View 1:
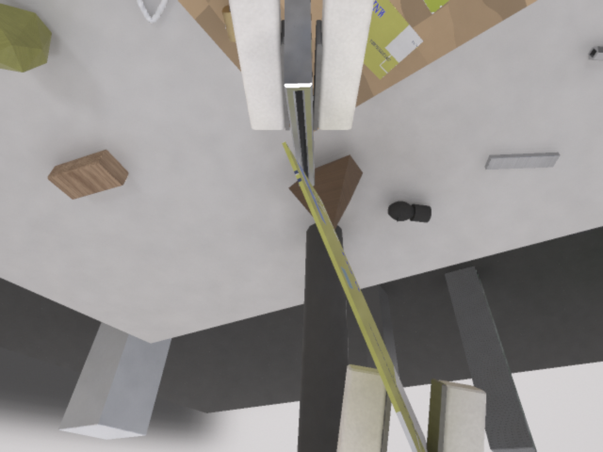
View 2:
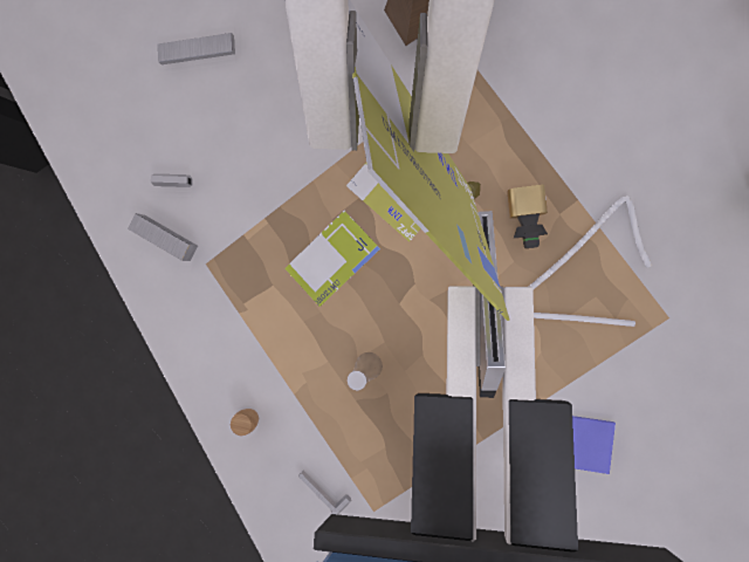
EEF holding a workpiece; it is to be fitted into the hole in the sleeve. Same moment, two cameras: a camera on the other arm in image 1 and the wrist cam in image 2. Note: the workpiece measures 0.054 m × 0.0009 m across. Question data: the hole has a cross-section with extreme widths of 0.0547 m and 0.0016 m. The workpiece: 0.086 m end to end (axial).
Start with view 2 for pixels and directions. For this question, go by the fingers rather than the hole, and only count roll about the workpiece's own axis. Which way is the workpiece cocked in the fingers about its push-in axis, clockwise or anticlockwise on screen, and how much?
anticlockwise, 11°
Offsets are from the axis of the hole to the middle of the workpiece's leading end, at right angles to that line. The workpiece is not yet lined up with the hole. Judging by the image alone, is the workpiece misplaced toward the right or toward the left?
Toward the left
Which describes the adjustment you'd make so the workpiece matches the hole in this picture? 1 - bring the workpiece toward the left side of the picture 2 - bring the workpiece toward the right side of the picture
2
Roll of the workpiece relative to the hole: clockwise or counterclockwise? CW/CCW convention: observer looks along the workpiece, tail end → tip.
Counterclockwise
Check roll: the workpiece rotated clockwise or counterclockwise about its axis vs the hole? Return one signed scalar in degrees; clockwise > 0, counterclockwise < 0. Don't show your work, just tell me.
-10
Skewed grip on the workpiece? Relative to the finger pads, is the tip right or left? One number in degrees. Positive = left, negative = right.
-31
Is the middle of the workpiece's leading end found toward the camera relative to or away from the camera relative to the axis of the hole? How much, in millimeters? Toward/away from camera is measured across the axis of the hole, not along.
Away, 10.4 mm
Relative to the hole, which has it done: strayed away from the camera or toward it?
away
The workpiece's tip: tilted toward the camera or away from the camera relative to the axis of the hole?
Away
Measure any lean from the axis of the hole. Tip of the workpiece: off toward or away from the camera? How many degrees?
Away, 6°
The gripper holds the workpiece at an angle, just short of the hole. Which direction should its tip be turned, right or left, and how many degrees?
Left, 20 degrees
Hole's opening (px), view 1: (303, 149)
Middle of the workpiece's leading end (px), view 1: (306, 178)
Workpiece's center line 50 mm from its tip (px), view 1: (373, 334)
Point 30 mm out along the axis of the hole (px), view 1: (305, 253)
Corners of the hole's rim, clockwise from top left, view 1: (294, 93), (302, 93), (309, 183), (304, 183)
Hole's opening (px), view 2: (489, 282)
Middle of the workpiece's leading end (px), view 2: (487, 249)
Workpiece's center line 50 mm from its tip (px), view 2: (428, 168)
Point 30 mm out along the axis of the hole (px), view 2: (497, 238)
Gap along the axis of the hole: 4.5 mm
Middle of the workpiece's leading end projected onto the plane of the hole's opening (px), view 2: (486, 255)
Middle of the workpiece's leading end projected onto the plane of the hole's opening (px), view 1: (306, 165)
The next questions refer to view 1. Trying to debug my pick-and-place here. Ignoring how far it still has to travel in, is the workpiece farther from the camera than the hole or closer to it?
Farther
